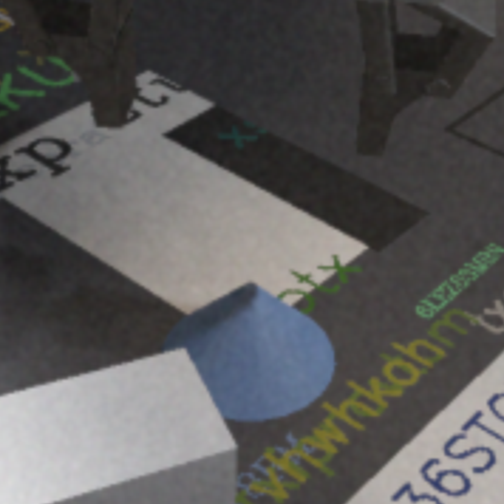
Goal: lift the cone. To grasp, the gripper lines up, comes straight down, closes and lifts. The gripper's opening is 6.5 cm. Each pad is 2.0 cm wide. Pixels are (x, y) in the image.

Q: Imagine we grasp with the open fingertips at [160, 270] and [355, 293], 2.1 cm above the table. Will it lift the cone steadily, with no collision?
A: No
